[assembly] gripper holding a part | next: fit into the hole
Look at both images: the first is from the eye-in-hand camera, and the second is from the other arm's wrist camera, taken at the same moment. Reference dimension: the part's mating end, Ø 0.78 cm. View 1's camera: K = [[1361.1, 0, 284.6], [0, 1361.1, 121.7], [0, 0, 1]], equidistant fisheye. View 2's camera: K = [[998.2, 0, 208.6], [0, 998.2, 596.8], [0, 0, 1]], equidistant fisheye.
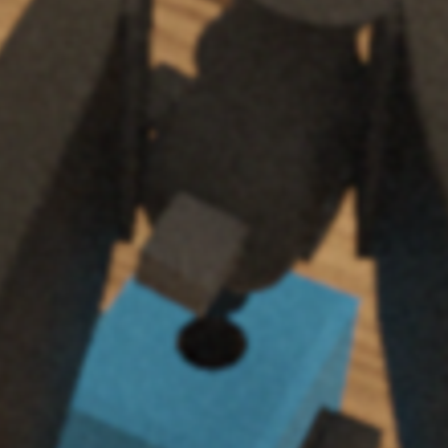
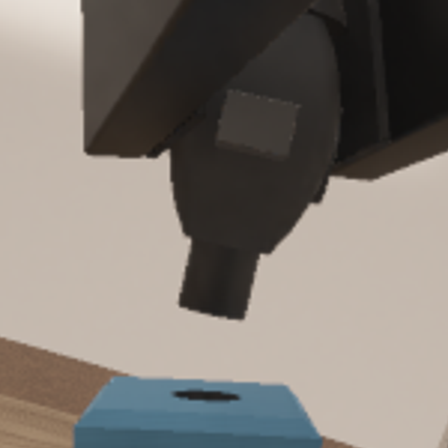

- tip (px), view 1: [214, 288]
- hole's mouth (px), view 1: [211, 342]
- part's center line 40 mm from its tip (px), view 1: [293, 22]
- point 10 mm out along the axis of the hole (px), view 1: [214, 284]
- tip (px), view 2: [211, 312]
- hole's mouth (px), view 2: [206, 395]
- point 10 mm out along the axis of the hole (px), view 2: [210, 308]
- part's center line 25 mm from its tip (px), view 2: [260, 97]
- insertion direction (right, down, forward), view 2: [-0.05, 0.94, 0.34]
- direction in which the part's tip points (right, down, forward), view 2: [-0.21, 0.91, 0.36]
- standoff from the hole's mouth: 9.5 mm
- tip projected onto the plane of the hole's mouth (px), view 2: [206, 395]
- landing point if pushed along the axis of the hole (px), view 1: [211, 343]

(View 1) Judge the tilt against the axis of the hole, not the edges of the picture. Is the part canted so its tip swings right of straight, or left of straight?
Left

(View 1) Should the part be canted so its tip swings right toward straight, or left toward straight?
Right

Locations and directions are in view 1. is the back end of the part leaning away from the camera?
no

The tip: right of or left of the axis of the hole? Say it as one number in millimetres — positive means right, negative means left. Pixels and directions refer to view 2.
+0.1

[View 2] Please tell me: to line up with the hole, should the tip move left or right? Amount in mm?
left, 0.1 mm
